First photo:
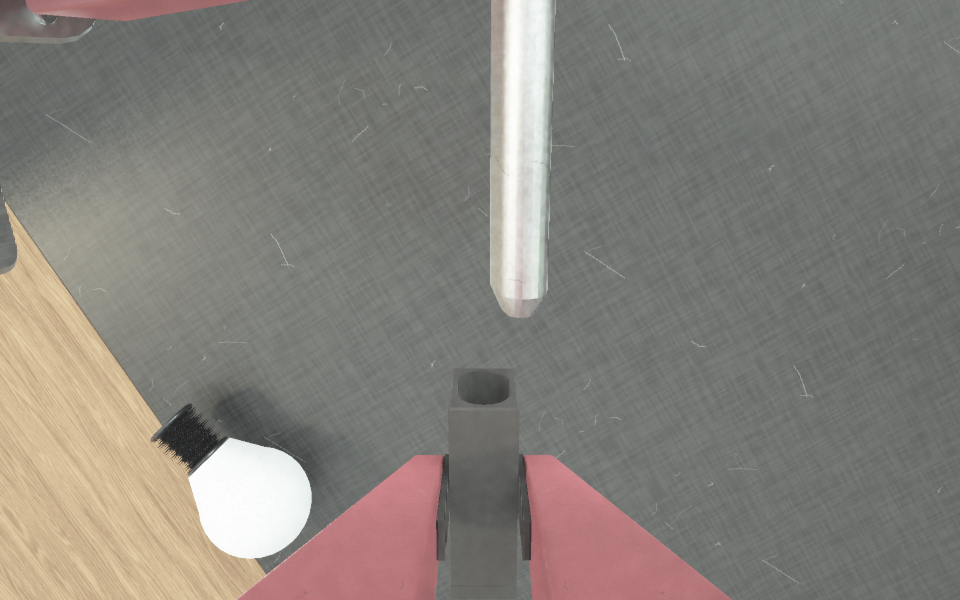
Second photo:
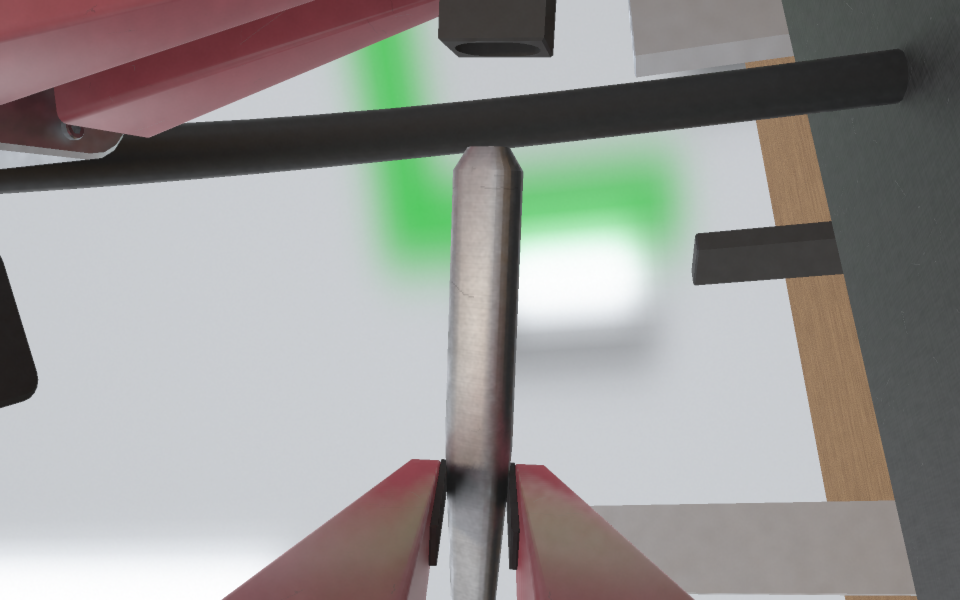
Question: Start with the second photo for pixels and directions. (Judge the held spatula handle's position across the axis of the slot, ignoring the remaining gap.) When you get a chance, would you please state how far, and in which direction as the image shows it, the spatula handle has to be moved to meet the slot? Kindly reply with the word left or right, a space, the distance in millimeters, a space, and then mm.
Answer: right 0.7 mm

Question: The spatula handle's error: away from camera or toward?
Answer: Away from the camera.

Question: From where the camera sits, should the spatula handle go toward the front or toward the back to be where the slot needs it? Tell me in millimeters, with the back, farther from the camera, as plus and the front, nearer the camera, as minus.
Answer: -6.0 mm
